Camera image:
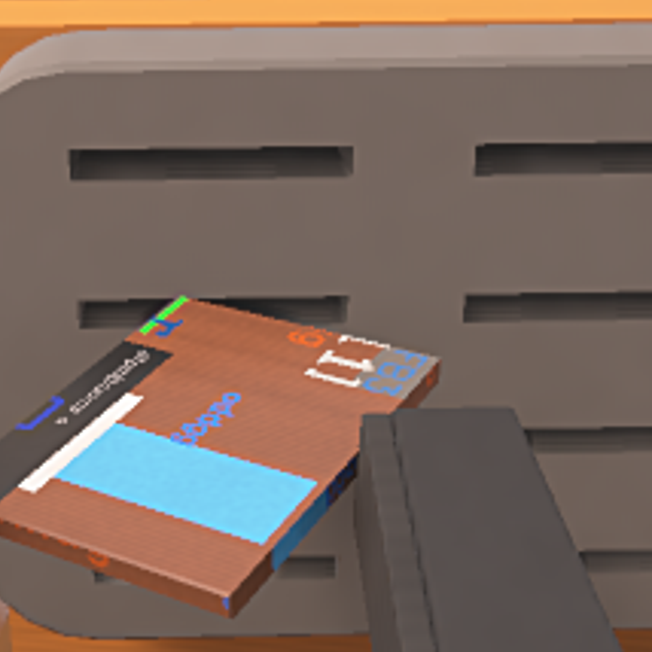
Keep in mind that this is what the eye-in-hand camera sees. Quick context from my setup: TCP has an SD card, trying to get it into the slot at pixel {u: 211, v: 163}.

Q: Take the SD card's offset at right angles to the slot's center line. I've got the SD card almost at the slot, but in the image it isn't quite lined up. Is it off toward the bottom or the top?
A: bottom

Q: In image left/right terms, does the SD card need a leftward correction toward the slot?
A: Yes

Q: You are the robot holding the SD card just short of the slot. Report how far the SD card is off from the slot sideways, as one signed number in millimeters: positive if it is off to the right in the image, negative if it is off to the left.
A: +7 mm

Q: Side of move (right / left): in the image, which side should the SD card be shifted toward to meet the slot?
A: Left

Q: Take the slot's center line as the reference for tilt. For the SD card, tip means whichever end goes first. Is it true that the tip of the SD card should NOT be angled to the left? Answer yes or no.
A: no

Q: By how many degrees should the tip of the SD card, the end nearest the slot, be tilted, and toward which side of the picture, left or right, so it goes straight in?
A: 32° to the left

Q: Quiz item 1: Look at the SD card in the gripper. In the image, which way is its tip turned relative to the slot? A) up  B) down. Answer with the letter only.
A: A

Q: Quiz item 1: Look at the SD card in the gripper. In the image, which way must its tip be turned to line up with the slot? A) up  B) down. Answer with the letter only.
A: B
